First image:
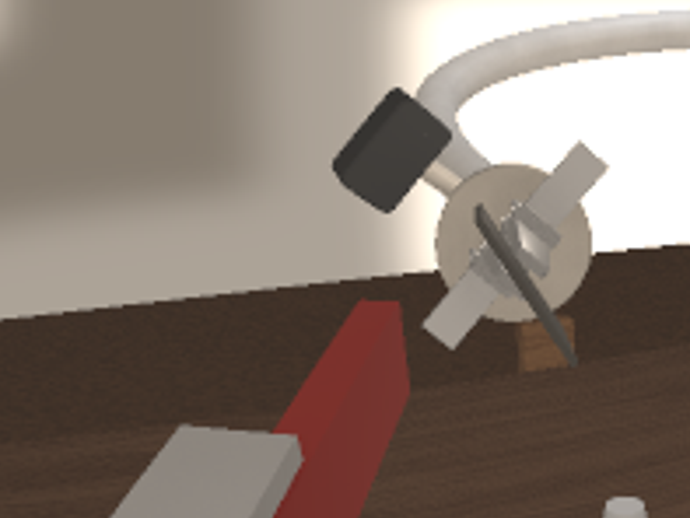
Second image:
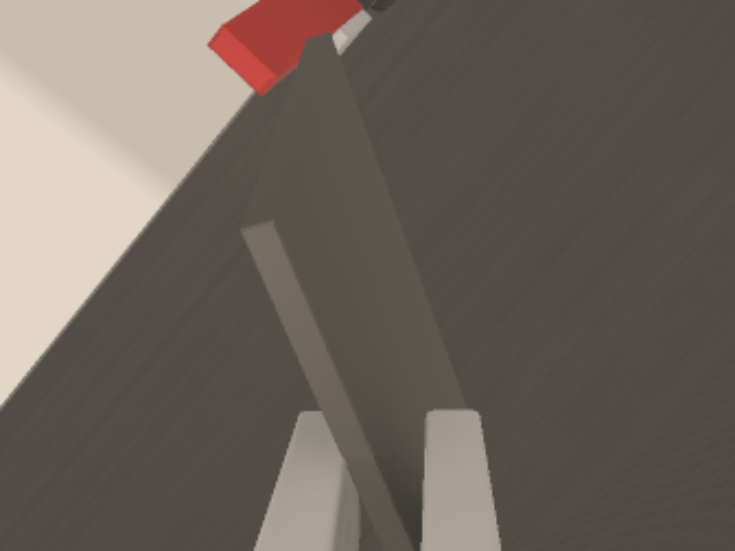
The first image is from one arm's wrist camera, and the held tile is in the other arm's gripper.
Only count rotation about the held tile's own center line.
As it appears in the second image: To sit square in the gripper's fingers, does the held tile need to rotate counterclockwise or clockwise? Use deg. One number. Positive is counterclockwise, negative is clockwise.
-16.5
